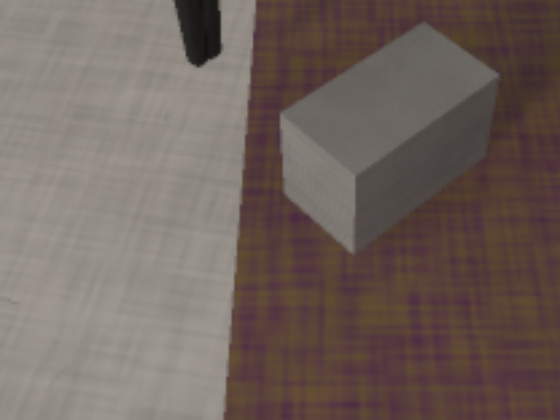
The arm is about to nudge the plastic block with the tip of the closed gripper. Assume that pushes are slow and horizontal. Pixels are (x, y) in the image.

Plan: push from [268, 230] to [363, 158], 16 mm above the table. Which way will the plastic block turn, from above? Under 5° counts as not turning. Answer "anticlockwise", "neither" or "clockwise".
neither
